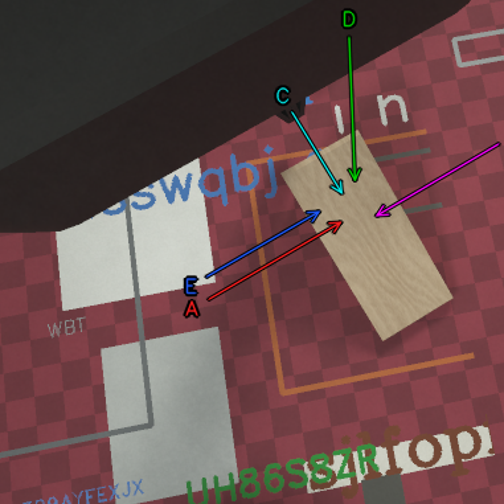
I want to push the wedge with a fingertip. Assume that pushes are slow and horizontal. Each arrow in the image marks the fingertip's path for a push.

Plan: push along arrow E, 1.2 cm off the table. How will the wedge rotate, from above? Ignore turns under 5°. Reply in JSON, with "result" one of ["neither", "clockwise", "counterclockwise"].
{"result": "clockwise"}
